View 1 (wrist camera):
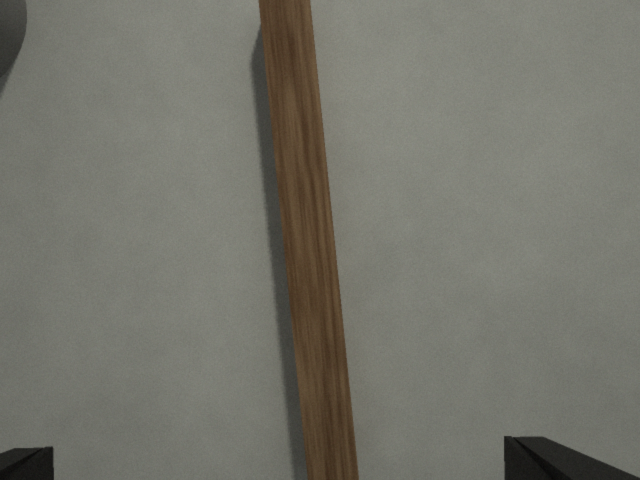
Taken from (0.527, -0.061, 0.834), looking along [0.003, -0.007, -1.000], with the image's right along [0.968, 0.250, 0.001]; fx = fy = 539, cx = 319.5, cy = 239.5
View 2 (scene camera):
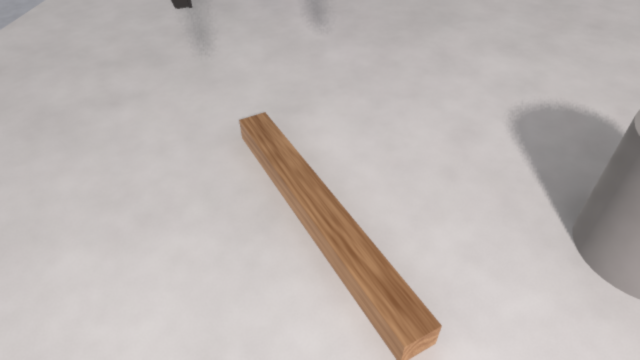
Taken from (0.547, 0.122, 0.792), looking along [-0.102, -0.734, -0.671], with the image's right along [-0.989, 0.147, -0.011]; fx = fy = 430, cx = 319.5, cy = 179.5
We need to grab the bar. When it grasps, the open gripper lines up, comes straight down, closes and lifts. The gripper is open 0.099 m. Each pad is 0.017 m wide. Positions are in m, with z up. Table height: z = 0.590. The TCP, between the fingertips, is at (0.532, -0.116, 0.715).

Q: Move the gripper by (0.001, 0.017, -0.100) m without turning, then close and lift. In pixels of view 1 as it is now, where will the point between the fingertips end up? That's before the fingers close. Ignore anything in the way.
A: (311, 328)

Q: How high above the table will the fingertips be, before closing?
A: 0.025 m

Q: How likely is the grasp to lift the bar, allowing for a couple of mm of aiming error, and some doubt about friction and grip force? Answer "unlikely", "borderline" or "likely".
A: unlikely

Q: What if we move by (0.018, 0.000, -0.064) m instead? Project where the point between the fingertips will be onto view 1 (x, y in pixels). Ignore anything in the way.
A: (344, 407)

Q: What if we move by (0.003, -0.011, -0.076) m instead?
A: (294, 414)

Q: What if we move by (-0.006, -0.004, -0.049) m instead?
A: (269, 416)
